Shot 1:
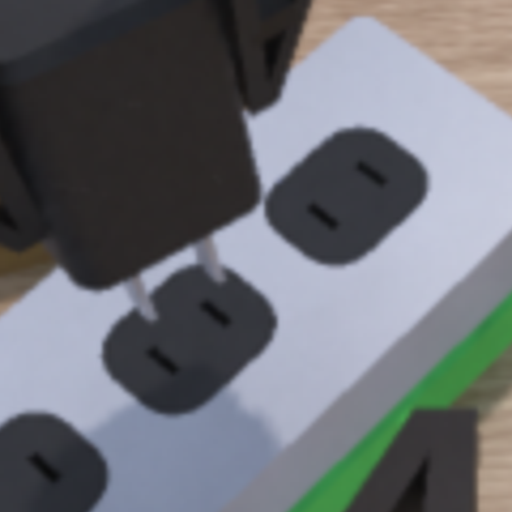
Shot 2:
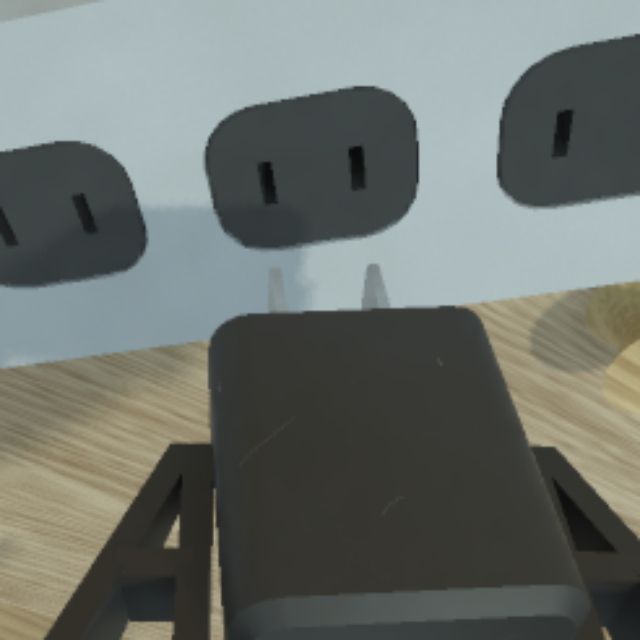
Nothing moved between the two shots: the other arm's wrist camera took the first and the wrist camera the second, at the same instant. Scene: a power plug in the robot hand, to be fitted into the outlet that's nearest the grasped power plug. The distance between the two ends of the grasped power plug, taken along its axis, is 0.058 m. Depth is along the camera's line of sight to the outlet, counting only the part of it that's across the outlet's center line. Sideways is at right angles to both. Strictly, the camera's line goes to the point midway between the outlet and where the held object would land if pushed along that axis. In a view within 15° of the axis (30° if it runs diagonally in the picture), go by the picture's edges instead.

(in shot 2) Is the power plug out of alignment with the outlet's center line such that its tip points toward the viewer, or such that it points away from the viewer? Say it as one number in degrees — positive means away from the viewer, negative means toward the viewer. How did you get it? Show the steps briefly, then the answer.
Tip at [321, 285]
50 mm back along its center line: [387, 596]
If it were straight, that would be at [344, 622]
The difference has a component of 21.0 px toward the viewer
At about 4.82 px/mm, that's 21.0 / 4.82 = 4.4 mm
Its tail end leans asin(4.4 / 50) = 5° that way, so its tip points away from the viewer
Answer: 5
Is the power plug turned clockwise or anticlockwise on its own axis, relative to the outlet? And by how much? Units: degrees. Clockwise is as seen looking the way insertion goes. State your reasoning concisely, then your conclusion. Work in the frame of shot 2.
Across its tip, its midline runs from [268, 287] to [374, 283]
Matched to the outlet, that would run from [268, 296] to [375, 274]
So it's rolled about 11° clockwise
Answer: 11° clockwise
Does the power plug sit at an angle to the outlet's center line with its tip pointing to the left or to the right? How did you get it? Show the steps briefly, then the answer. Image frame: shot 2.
Tip at [321, 285]
50 mm back along its center line: [387, 596]
If it were straight, that would be at [344, 622]
The difference has a component of 43.2 px to the right
At about 10.26 px/mm, that's 43.2 / 10.26 = 4.2 mm
Its tail end leans asin(4.2 / 50) = 5° that way, so its tip points to the left
Answer: left
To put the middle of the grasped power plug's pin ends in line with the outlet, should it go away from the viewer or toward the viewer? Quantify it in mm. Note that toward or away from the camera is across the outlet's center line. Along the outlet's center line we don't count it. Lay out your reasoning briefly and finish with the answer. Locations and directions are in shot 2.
Shot 2: tip at [321, 285], outlet at [312, 176]
Shot 1: tip at [178, 289], outlet at [189, 336]
Let g be the gap along the axis, d the offset away from shot 2's camera, and s the offset to the right in shot 2
s ≈ 0.3 mm
In shot 2 it looks 13.4 mm out along the axis: 0.57 g + 0.82 d = 13.4
In shot 1 it looks 7.5 mm out along the axis: 0.54 g - 0.79 d + 0.29 s = 7.5
Solving: g = 18.7 mm, d = 3.4 mm
Answer: 3.4 mm toward
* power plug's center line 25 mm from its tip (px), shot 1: [138, 178]
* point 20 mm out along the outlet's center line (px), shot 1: [160, 273]
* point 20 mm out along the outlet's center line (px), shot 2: [318, 271]
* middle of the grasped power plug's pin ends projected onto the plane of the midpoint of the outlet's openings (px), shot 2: [315, 196]
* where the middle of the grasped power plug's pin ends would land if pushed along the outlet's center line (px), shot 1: [203, 347]
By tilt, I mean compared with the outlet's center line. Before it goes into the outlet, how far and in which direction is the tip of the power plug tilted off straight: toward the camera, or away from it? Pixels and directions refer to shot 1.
6° toward the camera
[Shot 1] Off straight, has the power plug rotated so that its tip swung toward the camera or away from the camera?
Toward the camera
